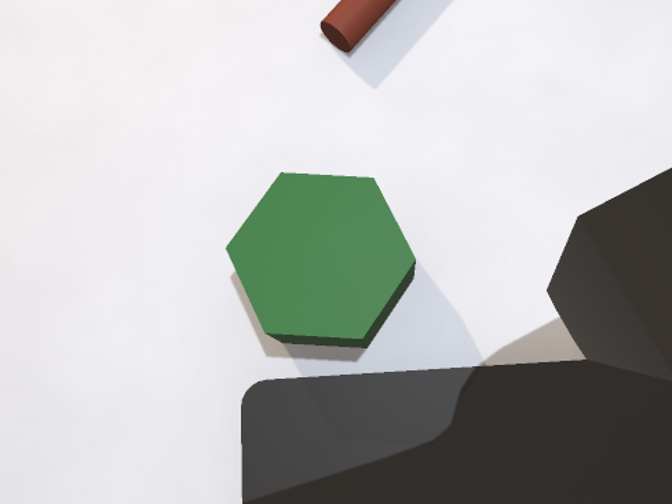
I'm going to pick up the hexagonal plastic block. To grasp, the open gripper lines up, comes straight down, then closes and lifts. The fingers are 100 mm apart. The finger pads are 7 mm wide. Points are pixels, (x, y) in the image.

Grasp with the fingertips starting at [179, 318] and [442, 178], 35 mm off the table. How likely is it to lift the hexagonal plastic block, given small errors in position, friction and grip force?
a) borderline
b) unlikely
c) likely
a
